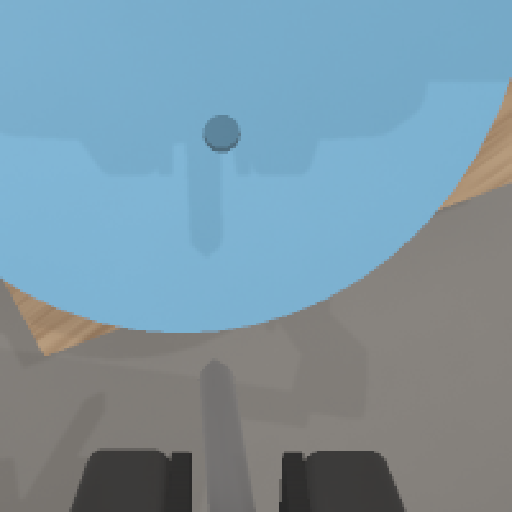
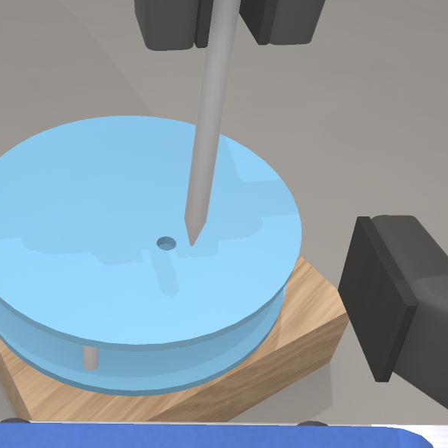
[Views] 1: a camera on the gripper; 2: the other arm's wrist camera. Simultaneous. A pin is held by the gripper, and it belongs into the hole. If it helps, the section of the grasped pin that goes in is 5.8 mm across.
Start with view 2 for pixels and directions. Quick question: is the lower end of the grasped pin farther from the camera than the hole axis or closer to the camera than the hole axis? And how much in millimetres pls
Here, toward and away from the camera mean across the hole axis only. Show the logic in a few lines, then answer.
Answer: View 2: tip at (191, 245), hole at (166, 243)
View 1: tip at (214, 361), hole at (221, 133)
Let g be the gap along the axis, d the offset away from view 2's camera, and s the offset to the right in view 2
s ≈ 7.5 mm
In view 2 it looks 0.2 mm out along the axis: 0.71 g + 0.71 d - 0.02 s = 0.2
In view 1 it looks 37.2 mm out along the axis: 0.23 g - 0.92 d + 0.32 s = 37.2
Solving: g = 30.7 mm, d = -30.2 mm
Answer: closer, 30.2 mm
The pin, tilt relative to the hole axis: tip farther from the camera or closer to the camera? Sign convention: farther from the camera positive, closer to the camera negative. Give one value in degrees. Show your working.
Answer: If it were straight, the pin would be seen about 45° from end-on
It's seen about 52° from end-on
Its rear end leans 52 - 45 = 7° farther from the camera, so its tip points closer to the camera
Answer: -7
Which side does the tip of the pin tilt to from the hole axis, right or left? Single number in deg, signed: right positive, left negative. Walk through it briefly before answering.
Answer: Tip at (191, 245)
50 mm back along its center line: (217, 63)
If it were straight, that would be at (215, 75)
The difference has a component of 1.2 px right
At about 4.79 px/mm, that's 1.2 / 4.79 = 0.3 mm
Its rear end leans asin(0.3 / 50) = 0° that way
Answer: 0
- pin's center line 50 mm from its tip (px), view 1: (230, 497)
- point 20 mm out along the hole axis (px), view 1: (222, 163)
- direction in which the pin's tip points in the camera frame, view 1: [-0.03, -0.44, 0.90]
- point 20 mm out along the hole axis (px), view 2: (170, 199)
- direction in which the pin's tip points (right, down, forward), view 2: [-0.05, 0.80, 0.59]
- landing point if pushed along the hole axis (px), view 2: (181, 316)
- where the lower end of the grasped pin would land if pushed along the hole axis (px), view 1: (213, 292)
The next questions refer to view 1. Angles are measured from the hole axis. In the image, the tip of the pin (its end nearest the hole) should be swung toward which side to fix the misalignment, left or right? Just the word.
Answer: right
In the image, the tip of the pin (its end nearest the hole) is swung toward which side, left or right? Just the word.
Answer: left
